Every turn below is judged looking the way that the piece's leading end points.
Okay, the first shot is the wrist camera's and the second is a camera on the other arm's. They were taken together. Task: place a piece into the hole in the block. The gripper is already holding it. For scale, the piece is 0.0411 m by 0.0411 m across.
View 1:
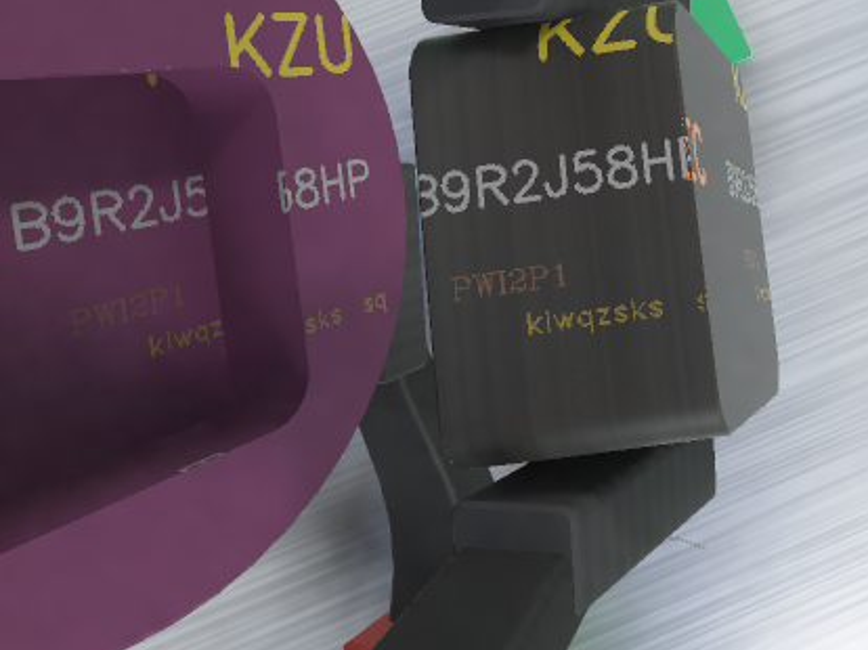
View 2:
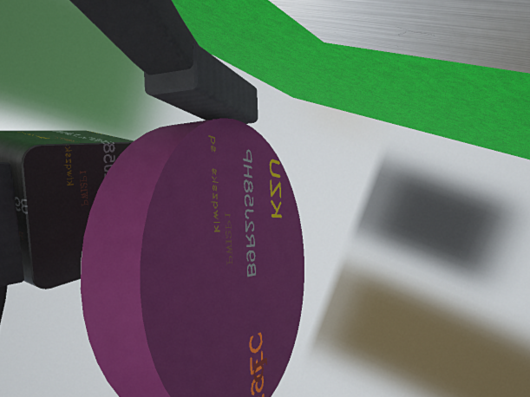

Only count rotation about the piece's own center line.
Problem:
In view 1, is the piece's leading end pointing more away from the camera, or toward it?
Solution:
Away
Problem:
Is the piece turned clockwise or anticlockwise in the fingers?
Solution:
Clockwise
